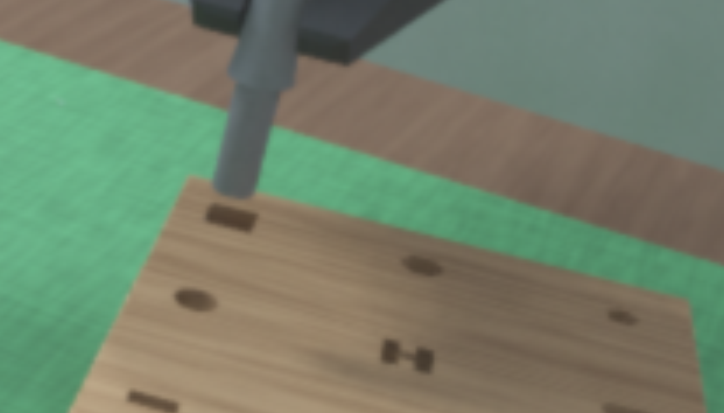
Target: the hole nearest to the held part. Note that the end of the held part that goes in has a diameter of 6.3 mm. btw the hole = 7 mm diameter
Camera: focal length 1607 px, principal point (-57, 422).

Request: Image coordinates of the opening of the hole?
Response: (196, 300)
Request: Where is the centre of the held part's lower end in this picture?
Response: (232, 189)
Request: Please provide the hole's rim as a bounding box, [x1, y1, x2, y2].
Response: [173, 288, 218, 311]
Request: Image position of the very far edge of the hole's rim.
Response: (198, 289)
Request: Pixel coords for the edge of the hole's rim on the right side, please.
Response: (218, 305)
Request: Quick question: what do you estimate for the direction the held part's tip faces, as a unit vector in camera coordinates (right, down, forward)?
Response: [-0.13, 0.83, 0.55]
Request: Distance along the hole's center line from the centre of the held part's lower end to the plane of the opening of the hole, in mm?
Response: 22.4 mm
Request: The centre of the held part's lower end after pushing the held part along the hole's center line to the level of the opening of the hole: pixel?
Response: (199, 325)
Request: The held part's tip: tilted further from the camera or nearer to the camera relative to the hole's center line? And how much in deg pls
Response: 0°
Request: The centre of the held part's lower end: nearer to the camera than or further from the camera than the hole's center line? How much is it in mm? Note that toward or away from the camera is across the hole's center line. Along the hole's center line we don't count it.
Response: 7.9 mm nearer
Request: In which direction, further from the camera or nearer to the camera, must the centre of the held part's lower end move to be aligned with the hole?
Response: further
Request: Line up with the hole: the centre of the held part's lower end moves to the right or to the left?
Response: left
